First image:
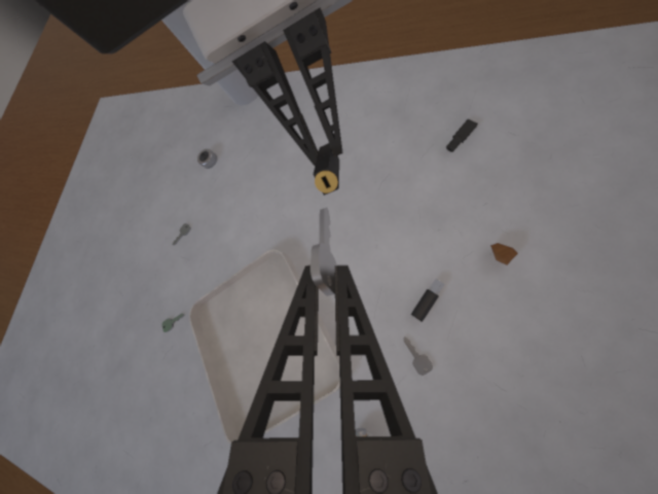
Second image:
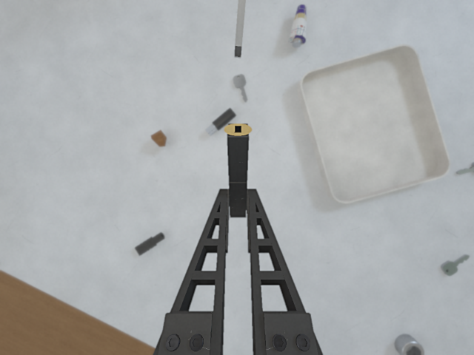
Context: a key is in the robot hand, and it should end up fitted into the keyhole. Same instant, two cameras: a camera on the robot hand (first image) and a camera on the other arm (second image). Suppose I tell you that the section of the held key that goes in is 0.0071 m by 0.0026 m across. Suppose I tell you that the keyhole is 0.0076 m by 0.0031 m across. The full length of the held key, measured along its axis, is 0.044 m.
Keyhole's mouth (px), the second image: [238, 129]
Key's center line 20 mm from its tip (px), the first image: [325, 241]
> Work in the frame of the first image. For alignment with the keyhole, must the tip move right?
No
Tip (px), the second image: [237, 57]
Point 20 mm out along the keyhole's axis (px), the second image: [238, 83]
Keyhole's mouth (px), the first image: [326, 182]
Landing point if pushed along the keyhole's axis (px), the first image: [327, 185]
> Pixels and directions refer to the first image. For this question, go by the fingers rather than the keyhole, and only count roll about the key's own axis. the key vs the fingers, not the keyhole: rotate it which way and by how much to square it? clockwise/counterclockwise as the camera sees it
clockwise, 24.7°
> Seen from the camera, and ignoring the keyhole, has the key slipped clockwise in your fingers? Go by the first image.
No
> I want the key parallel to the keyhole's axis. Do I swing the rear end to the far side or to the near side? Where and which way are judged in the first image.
Near side
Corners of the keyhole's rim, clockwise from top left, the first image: [320, 177], [325, 175], [331, 186], [326, 188]
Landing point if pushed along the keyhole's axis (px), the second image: [237, 127]
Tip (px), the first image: [325, 209]
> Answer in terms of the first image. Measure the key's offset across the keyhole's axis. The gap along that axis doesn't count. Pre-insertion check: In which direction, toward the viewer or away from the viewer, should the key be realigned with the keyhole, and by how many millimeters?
Toward the viewer, 2 mm
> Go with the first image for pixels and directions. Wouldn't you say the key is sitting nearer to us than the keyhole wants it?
No
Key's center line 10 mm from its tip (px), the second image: [240, 26]
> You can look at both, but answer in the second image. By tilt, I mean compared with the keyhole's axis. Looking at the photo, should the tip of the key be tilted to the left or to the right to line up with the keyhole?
To the right.
